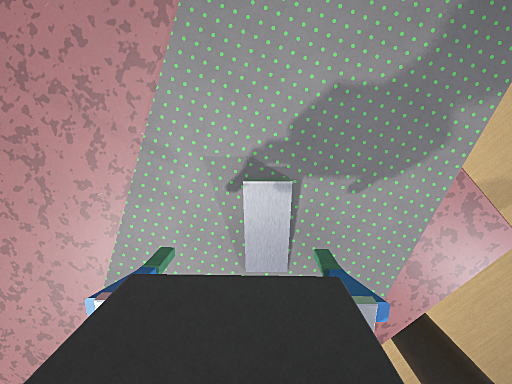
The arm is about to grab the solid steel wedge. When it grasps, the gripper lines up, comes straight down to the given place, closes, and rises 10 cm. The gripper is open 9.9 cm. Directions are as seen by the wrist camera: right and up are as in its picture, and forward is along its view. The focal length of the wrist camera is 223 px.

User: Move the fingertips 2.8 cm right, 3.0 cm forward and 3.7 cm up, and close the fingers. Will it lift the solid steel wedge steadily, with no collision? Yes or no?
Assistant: No

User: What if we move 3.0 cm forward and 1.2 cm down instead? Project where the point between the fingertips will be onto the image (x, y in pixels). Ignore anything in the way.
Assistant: (246, 256)
